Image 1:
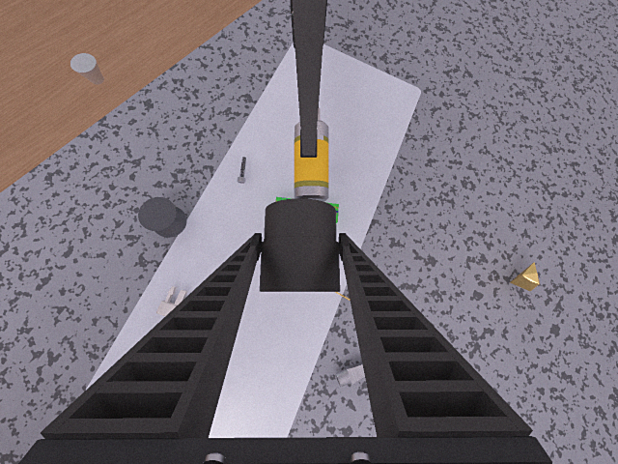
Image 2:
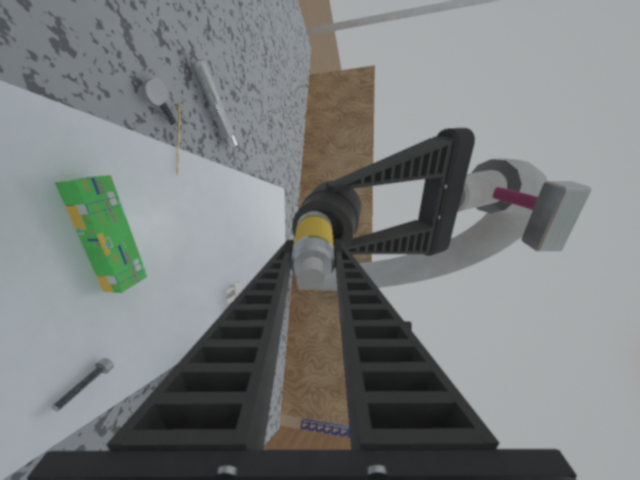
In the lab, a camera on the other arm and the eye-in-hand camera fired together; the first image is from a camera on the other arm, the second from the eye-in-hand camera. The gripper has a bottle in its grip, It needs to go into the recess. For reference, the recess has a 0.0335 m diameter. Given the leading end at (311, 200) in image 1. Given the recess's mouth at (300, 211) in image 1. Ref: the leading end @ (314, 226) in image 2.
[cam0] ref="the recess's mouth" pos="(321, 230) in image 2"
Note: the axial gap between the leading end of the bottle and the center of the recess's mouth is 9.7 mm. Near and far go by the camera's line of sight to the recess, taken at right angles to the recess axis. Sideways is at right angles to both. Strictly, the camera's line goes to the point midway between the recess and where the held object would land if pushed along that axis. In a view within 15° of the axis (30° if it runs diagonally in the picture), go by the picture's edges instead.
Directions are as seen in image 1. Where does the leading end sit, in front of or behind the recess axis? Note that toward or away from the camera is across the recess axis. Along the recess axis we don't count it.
behind

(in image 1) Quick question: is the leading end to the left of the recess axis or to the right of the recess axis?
right

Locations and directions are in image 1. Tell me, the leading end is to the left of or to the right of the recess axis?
right

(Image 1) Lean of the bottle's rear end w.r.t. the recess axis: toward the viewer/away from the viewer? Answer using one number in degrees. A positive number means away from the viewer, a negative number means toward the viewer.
-13

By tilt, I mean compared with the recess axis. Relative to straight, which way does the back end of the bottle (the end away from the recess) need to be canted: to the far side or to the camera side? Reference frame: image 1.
Far side
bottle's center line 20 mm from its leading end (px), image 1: (311, 174)
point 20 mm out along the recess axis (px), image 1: (300, 185)
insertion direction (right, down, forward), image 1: [0.00, 0.97, -0.24]
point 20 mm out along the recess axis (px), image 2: (315, 242)
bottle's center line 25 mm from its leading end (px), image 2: (313, 241)
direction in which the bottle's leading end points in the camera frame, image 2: [0.00, -0.46, 0.89]
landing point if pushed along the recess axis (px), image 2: (317, 221)
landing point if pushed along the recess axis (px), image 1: (311, 212)

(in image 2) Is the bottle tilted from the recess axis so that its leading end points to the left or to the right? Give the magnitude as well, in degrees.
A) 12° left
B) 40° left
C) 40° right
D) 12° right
A

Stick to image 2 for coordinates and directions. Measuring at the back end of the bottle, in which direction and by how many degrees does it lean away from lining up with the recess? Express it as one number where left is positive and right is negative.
-12°
